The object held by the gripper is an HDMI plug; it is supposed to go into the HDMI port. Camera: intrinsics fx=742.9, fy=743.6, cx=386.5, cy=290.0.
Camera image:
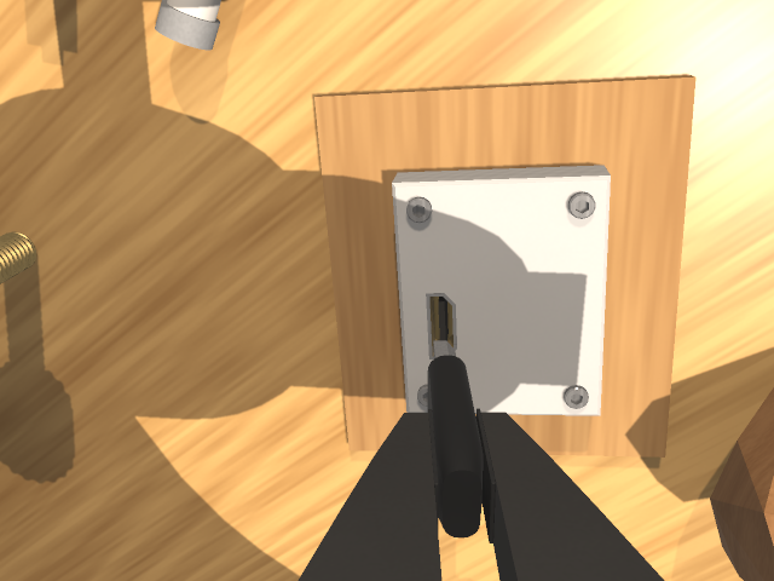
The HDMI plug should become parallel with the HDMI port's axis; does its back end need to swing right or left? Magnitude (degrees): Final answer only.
Left, 7 deg
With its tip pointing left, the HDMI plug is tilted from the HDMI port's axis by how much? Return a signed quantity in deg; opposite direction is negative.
7
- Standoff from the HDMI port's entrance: 8.1 mm
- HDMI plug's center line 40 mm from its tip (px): (458, 481)
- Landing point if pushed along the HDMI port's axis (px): (446, 353)
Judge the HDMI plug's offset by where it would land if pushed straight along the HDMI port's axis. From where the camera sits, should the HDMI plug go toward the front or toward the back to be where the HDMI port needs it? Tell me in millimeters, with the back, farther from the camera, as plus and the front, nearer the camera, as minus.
-6.2 mm
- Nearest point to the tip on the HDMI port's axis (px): (439, 342)
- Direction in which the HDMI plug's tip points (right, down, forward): [0.01, -0.34, 0.94]
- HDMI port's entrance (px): (442, 326)
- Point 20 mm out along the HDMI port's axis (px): (434, 369)
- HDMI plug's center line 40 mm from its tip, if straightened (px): (427, 485)
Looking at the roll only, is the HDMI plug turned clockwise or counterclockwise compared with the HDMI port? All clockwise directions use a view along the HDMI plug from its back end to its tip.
Clockwise
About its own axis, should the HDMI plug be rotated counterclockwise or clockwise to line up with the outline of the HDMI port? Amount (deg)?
Counterclockwise, 3 deg
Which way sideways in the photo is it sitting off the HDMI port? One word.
right
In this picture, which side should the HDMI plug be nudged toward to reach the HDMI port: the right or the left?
It should be nudged toward the left.
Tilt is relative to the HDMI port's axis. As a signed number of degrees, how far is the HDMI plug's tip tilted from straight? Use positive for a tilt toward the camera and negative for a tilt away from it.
-2°
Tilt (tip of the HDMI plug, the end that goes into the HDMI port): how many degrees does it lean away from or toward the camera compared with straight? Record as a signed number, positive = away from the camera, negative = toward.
2°
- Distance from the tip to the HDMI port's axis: 6.5 mm
